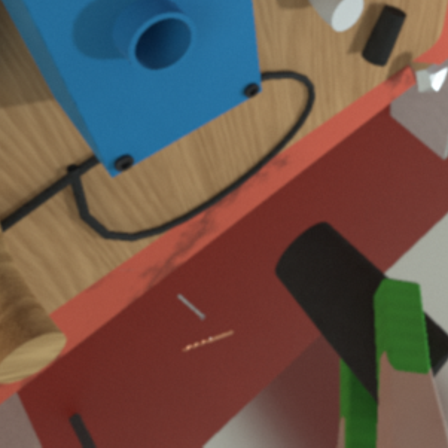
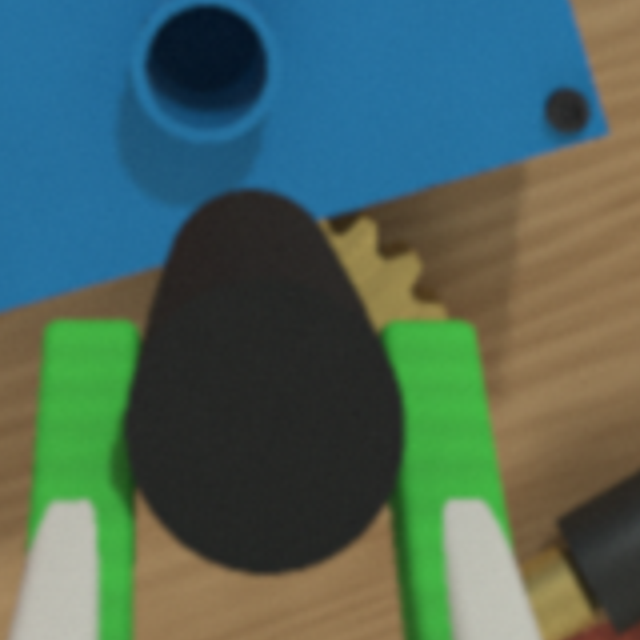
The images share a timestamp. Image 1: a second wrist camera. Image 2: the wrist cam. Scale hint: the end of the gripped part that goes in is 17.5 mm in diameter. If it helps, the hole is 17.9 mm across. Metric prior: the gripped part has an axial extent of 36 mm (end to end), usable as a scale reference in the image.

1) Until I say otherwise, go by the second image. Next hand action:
Move the gripped part 3.3 mm left and 8.8 mm toward the top of the picture. Then guide it straight in.
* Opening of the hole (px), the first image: (164, 44)
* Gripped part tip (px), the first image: (303, 249)
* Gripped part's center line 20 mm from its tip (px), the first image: (366, 317)
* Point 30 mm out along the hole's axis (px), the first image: (221, 103)
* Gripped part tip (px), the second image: (251, 278)
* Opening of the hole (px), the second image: (206, 66)
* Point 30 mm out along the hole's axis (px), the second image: (208, 98)
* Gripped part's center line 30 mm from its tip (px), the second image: (262, 392)
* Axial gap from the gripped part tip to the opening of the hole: 76.4 mm
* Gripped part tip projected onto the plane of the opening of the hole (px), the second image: (230, 129)
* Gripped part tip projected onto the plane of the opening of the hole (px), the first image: (135, 60)
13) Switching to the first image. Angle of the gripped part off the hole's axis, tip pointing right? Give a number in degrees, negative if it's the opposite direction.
-1
